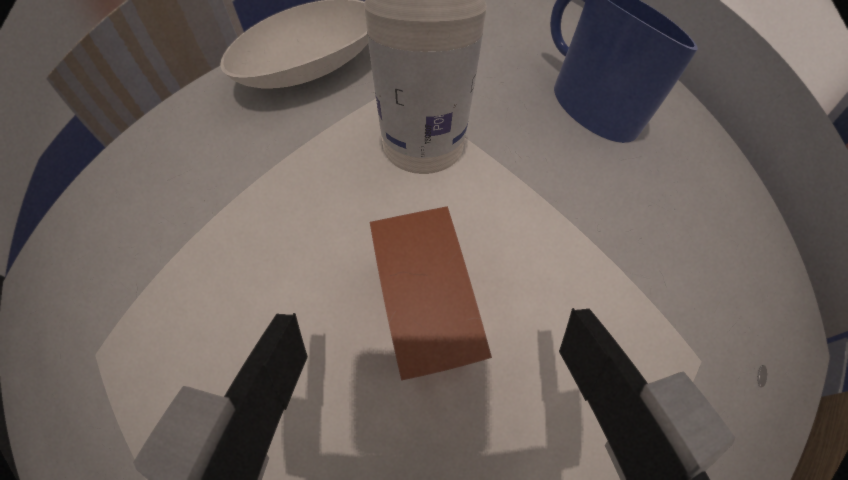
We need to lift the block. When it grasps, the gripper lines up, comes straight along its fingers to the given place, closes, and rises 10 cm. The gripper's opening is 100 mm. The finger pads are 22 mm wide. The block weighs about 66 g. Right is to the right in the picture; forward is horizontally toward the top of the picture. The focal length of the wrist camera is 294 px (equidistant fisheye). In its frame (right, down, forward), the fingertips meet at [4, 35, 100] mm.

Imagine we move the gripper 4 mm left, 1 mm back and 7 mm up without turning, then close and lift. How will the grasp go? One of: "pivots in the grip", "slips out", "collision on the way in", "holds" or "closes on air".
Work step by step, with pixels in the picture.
Open fingertips: [283, 334] and [563, 331]
Their height above the table: 40 mm
Way in: clear.
The fingers overlap it by 10 mm from their tips.
Width at the pads: 31 mm
Once gripped, the pads press on it about 5° from head-on.
Weight: about 66 g
Center of mass: [425, 299]
The pads can hold that.
Answer: holds

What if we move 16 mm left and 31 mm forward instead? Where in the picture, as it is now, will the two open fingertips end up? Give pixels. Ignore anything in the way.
[277, 257] and [521, 256]

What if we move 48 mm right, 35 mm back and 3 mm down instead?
[431, 436] and [654, 394]
